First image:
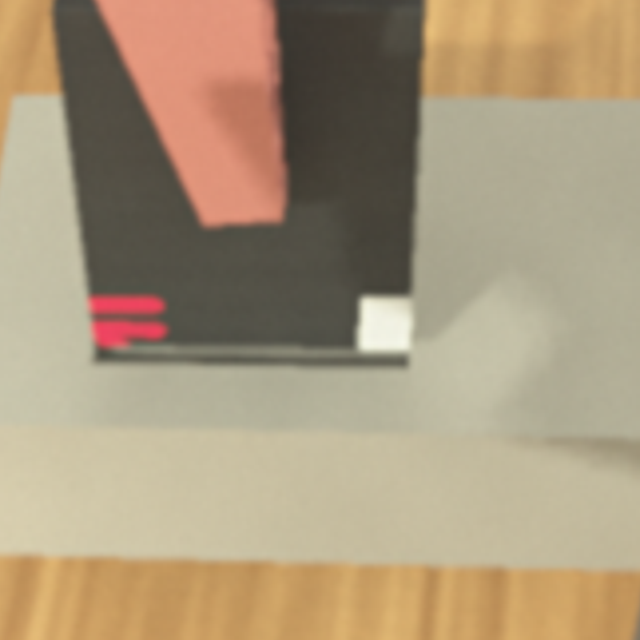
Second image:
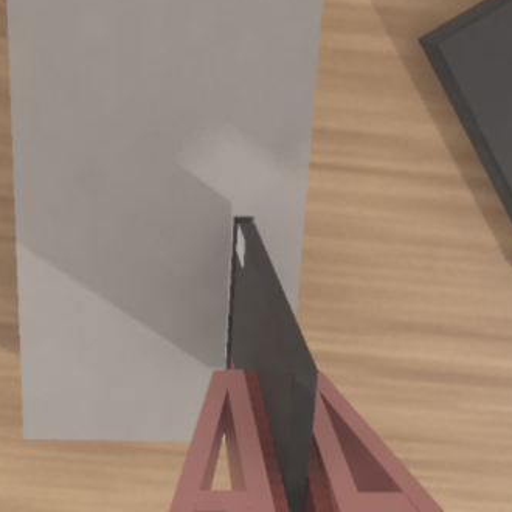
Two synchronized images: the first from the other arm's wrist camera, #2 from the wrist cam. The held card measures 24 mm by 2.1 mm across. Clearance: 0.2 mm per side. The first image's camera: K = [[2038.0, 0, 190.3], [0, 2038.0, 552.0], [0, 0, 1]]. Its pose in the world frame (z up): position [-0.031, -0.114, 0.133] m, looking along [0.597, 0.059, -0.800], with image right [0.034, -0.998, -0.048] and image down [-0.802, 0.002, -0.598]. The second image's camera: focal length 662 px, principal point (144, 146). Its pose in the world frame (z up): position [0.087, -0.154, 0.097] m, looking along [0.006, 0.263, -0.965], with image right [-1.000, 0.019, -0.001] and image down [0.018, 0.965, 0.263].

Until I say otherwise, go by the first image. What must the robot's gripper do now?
It's lined up and straight, so slide it straight in.
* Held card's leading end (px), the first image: (251, 339)
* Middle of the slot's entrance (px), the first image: (251, 351)
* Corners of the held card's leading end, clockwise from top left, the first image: (96, 327), (409, 331), (409, 352), (94, 347)
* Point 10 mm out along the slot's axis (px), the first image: (248, 259)
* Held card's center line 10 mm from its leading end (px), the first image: (247, 245)
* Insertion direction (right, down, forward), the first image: [0.05, 0.60, 0.80]
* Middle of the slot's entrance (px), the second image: (238, 302)
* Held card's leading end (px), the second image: (241, 307)
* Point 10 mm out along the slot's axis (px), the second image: (249, 343)
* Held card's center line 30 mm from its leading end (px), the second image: (289, 478)
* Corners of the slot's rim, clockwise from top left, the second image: (233, 217), (252, 217), (242, 381), (225, 381)
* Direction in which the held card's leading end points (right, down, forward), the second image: [0.00, -0.27, 0.96]
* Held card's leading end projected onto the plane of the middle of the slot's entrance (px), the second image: (239, 301)
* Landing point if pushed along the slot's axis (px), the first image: (251, 353)
